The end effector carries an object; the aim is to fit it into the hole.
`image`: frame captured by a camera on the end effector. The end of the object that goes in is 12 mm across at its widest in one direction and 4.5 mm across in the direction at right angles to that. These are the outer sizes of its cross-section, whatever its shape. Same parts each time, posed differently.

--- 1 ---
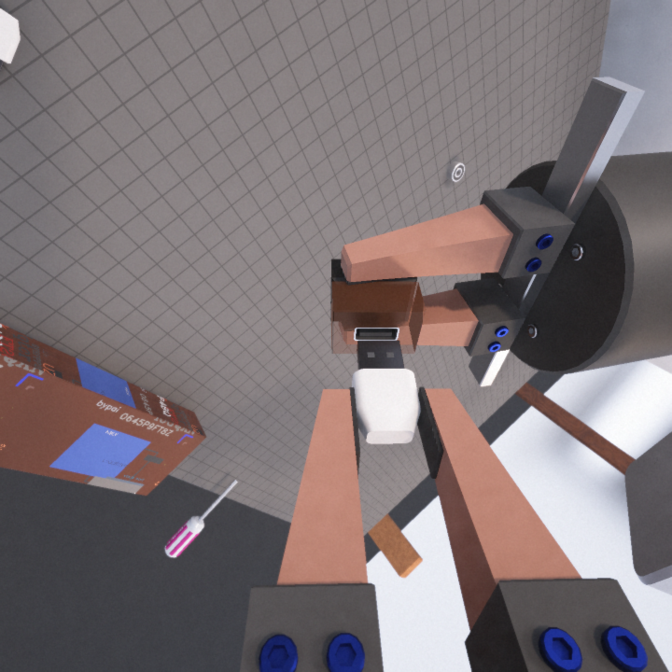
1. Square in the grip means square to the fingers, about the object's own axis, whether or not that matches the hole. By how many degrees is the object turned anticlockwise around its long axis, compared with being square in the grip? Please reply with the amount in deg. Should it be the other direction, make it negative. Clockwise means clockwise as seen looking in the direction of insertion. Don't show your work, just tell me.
0
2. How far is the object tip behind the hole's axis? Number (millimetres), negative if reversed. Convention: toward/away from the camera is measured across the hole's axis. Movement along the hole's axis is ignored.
0
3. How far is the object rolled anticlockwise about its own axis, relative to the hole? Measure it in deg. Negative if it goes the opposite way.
0
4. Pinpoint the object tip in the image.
[377, 345]
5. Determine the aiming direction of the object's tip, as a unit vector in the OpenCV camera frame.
[-0.02, -0.73, 0.69]

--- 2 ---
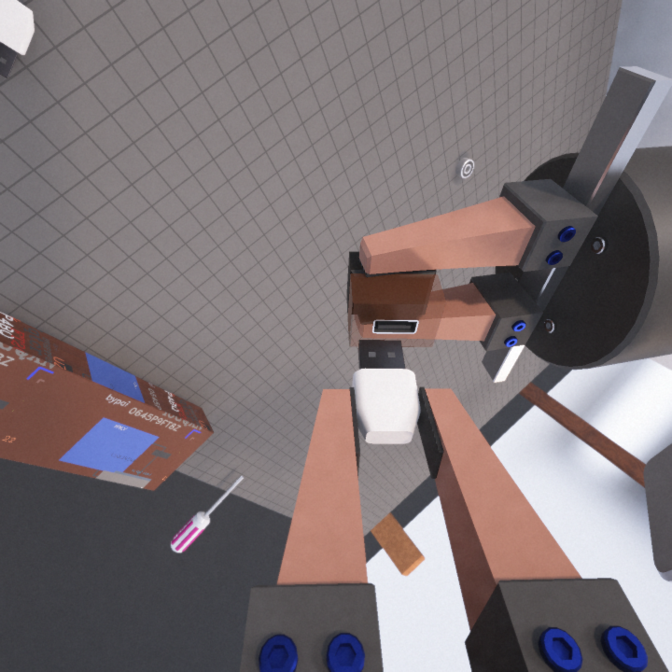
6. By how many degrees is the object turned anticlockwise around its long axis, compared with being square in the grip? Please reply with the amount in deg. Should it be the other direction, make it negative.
0
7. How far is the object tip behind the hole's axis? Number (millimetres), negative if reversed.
1
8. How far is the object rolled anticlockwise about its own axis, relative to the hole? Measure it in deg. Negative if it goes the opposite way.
0
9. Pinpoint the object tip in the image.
[379, 344]
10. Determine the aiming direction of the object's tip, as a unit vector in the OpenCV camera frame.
[0.00, -0.73, 0.68]

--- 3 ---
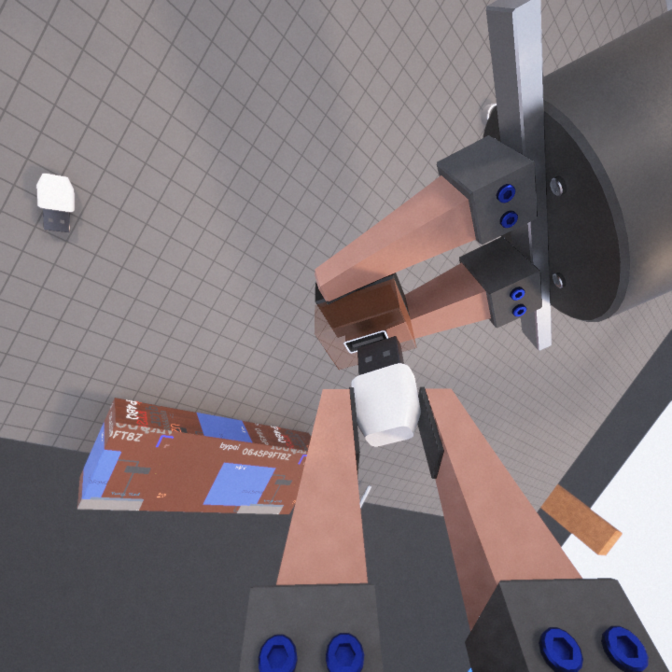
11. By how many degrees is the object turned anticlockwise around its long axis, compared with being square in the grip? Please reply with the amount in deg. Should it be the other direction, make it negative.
28
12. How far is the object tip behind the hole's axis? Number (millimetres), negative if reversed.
-2
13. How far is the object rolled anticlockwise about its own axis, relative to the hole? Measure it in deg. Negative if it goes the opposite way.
3
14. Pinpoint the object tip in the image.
[378, 346]
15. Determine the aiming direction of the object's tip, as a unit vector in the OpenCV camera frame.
[-0.01, -0.70, 0.71]

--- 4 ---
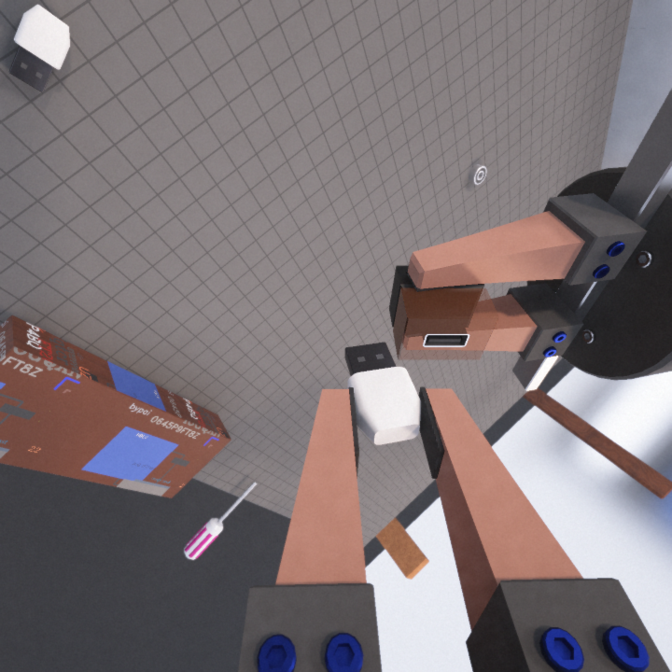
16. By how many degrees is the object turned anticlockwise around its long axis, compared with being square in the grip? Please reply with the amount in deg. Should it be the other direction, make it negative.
1
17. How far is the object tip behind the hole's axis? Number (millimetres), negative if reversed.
-6
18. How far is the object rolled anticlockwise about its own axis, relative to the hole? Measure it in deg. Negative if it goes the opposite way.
1
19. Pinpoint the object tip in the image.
[365, 349]
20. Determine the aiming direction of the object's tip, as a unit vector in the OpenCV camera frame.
[-0.20, -0.65, 0.73]
